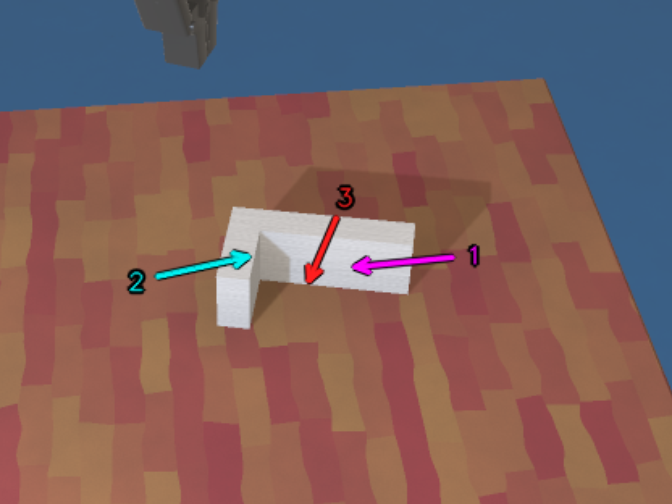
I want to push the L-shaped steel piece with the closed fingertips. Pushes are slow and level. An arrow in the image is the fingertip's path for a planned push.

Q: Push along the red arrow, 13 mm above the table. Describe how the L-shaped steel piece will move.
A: It slides, and turns clockwise by about 35° (seen from above).
